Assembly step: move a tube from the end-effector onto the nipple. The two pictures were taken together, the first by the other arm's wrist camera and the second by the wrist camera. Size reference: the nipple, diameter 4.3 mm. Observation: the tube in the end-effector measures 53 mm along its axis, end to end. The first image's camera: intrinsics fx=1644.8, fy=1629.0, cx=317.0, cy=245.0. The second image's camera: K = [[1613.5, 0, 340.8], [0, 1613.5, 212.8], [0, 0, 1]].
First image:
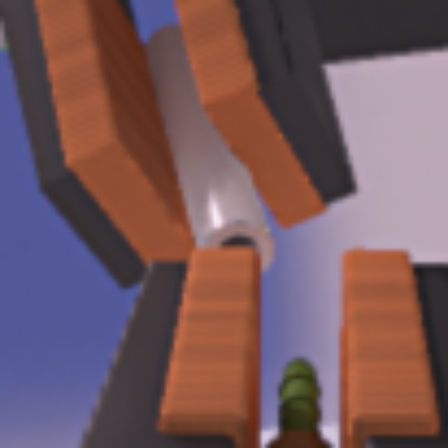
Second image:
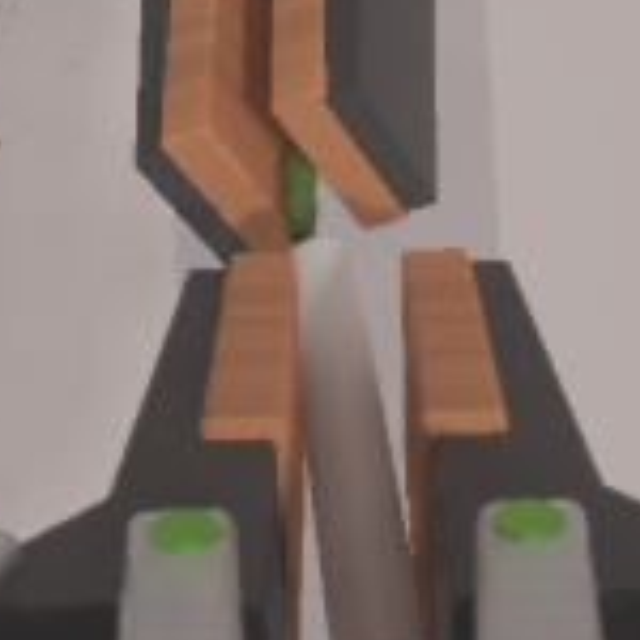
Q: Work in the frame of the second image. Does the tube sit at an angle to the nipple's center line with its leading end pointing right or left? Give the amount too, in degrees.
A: Left, 5.1 degrees
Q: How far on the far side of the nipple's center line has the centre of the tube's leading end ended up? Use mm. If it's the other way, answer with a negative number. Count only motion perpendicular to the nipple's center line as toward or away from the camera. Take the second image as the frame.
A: -10.5
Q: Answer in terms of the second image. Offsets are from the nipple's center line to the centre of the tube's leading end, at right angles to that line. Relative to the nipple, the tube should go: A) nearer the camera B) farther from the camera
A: B
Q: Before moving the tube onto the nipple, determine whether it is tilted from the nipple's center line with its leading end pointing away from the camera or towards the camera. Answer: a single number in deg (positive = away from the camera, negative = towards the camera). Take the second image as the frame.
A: 14.8
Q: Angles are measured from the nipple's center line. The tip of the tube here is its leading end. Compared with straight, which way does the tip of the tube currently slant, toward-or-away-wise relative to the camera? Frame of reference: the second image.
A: Away from the camera
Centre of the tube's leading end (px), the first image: [237, 253]
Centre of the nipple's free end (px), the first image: [300, 373]
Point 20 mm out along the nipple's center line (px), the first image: [300, 300]
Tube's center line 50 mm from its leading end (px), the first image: [178, 61]
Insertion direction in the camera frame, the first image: [0.01, 0.34, -0.94]
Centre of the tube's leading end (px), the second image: [320, 265]
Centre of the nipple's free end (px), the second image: [300, 237]
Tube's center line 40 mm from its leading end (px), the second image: [364, 552]
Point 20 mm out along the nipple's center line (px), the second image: [299, 383]
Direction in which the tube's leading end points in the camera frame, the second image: [-0.11, -0.59, 0.80]
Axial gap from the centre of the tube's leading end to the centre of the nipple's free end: 12.0 mm
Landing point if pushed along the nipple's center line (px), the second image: [319, 179]
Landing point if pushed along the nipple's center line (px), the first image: [233, 295]
